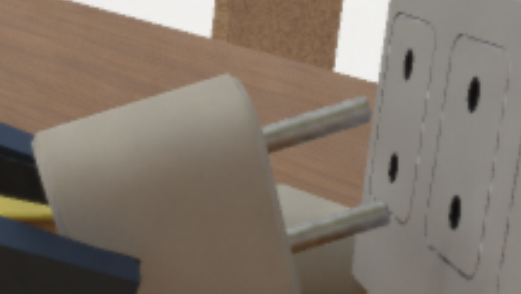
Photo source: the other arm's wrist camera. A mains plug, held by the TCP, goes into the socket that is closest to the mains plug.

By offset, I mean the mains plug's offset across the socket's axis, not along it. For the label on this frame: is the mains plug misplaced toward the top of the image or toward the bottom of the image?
Bottom
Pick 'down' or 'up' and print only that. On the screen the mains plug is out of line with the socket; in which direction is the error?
down
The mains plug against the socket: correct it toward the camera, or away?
toward the camera
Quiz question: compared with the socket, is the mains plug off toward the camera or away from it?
Away from it
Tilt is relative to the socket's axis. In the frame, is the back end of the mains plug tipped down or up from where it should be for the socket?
down
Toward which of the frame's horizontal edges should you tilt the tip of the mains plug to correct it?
Toward the bottom edge
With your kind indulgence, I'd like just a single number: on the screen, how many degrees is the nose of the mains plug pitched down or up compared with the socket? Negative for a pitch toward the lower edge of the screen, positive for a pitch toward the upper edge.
+22°
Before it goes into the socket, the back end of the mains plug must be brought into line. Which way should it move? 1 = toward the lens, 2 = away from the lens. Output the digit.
1
